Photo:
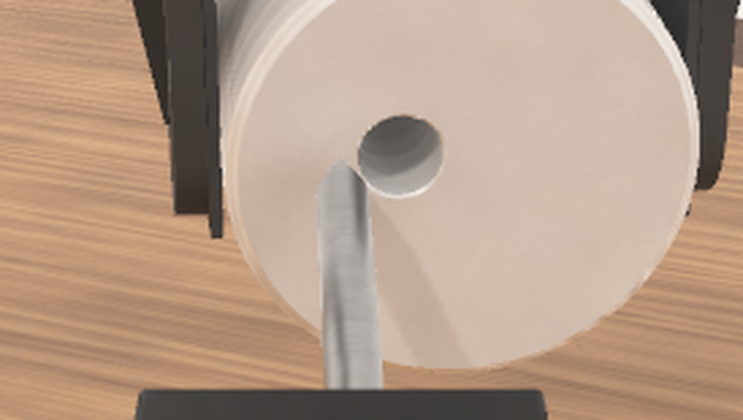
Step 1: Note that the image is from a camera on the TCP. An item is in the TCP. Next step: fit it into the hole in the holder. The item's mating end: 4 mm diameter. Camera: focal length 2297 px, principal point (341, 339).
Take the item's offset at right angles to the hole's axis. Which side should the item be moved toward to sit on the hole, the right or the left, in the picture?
right
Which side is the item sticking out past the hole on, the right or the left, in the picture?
left
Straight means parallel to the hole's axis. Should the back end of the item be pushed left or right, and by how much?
Right, 4°
